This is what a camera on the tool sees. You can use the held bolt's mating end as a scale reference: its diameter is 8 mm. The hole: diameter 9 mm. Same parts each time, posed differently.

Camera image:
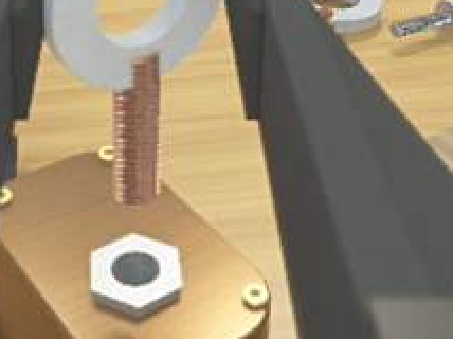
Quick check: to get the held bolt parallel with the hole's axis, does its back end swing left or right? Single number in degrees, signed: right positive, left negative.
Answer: 0
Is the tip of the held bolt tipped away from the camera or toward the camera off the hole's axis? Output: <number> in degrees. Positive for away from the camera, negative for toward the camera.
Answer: 0

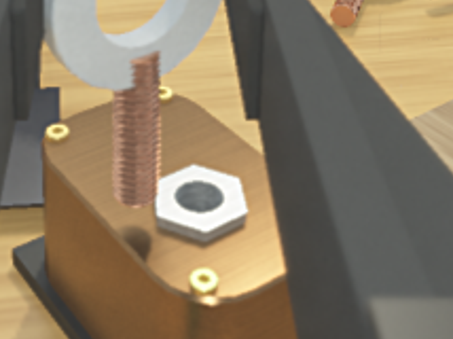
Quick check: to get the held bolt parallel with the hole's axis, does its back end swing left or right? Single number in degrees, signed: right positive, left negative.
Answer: 0
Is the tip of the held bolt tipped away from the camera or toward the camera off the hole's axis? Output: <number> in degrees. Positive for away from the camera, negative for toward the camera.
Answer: 0

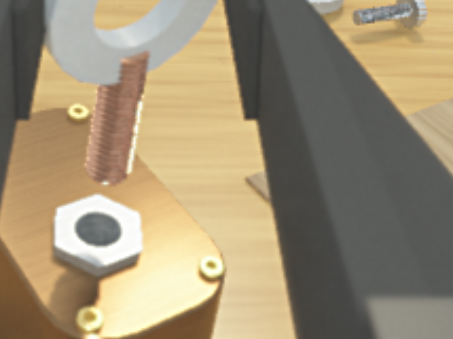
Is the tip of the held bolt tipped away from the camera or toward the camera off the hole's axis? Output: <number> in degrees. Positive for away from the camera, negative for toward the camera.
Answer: +6

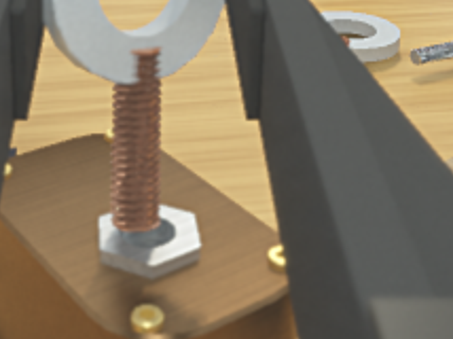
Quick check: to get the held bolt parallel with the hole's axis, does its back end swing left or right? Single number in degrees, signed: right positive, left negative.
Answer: 0
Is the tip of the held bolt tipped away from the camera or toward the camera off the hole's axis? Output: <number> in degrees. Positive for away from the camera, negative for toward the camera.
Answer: -10

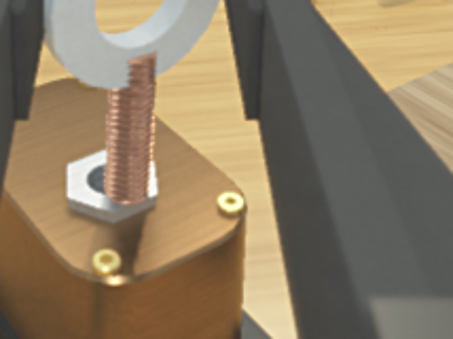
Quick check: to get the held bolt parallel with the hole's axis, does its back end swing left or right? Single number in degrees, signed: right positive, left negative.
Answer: -2
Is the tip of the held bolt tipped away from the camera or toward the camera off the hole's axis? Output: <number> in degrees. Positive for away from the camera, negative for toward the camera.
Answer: +1

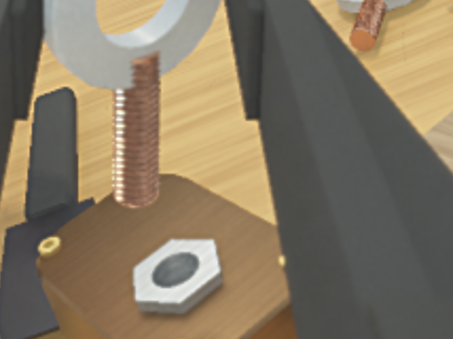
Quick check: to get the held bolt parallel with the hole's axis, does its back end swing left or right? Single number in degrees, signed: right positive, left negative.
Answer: -18
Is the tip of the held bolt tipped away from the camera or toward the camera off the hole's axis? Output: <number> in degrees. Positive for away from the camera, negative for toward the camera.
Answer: +10

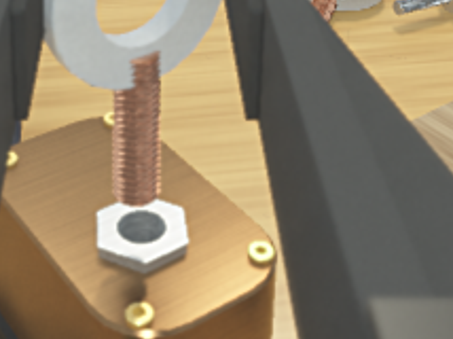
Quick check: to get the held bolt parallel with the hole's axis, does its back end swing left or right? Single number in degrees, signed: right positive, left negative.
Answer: 0
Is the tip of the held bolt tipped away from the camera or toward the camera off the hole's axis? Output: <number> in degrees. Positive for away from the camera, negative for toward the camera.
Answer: 0

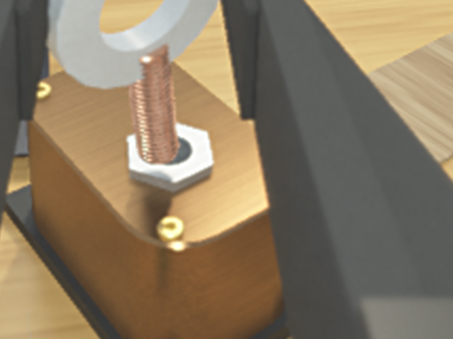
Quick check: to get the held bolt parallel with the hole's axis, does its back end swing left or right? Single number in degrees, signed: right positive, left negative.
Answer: +4
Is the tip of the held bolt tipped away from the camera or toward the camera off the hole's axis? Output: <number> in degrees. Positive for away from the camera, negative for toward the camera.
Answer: +13
